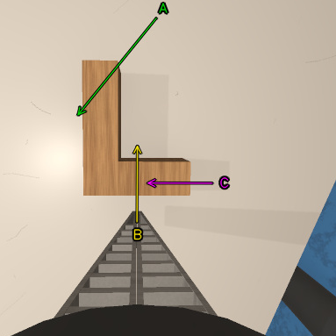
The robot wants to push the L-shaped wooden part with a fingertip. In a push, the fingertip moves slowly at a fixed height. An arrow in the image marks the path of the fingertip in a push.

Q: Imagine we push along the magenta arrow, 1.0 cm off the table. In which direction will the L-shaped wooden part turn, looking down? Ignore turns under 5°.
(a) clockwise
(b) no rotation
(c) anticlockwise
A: a

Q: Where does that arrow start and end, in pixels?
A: From (212, 183) to (148, 183)
